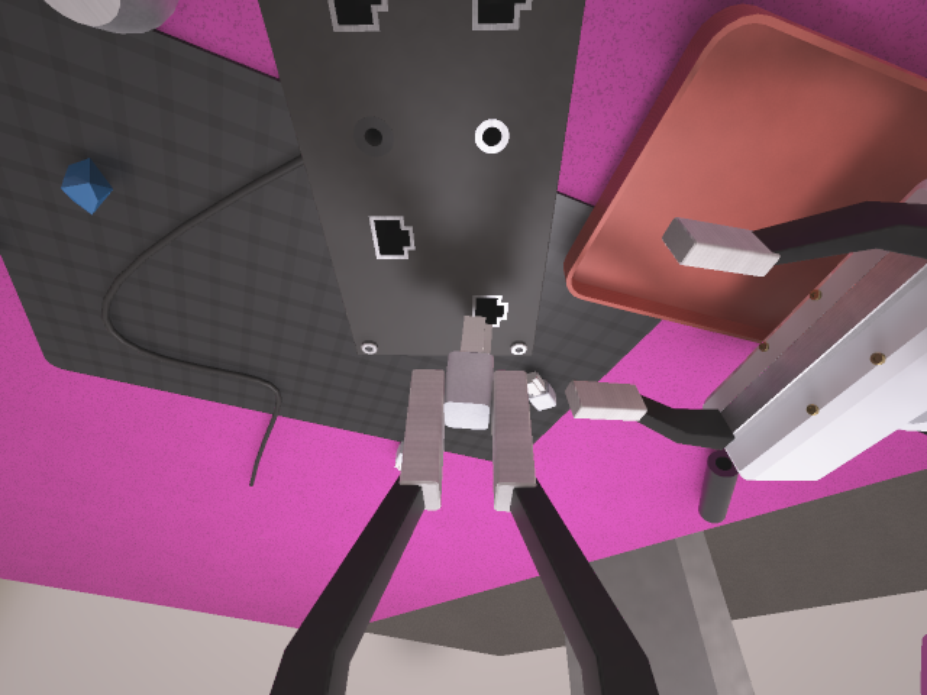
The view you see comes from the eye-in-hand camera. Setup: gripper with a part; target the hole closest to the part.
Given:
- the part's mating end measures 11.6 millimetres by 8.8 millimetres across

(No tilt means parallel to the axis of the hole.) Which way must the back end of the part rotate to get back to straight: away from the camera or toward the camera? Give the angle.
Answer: Toward the camera, 4.5°
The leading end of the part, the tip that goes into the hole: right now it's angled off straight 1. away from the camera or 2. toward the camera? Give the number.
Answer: 2
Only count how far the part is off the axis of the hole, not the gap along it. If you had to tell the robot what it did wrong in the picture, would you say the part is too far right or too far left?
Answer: I'd say it's too far left.
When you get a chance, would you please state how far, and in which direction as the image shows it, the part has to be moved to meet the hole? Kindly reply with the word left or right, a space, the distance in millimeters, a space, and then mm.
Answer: right 3.8 mm
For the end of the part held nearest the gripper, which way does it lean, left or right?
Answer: left
